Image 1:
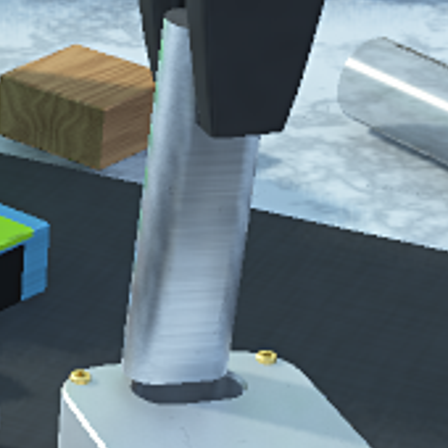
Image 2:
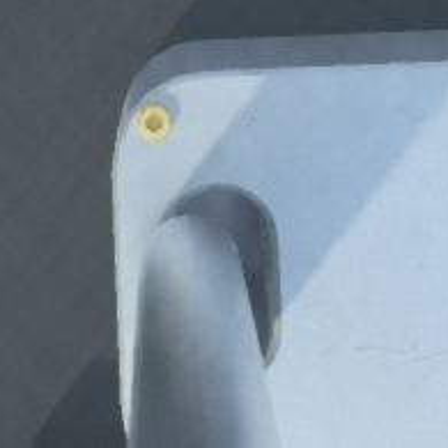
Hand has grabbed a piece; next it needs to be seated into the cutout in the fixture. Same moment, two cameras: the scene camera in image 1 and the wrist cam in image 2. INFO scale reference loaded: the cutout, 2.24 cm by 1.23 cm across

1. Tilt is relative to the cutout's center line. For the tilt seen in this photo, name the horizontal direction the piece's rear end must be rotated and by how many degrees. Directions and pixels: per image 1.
Left, 2°
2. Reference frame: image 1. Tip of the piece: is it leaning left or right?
Left.
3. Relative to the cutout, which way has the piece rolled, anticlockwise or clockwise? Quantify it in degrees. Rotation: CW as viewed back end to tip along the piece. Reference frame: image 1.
0°
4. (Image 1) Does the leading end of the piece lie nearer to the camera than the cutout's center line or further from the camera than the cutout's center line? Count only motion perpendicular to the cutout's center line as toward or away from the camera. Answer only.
further
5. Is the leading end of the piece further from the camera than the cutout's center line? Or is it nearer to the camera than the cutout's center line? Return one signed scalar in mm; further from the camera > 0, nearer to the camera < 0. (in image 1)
3
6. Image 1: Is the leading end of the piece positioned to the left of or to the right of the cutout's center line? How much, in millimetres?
3 mm left
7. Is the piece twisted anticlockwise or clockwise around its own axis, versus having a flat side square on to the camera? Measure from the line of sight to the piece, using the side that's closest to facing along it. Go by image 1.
anticlockwise
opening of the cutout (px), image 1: [189, 385]
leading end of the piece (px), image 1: [174, 368]
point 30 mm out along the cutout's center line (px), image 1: [201, 250]
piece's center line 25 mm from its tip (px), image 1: [189, 256]
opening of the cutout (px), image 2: [221, 285]
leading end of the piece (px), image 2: [191, 311]
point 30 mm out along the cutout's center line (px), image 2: [235, 414]
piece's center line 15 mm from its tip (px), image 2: [195, 366]
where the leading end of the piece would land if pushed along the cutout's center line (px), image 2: [191, 303]
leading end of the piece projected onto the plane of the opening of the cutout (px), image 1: [173, 378]
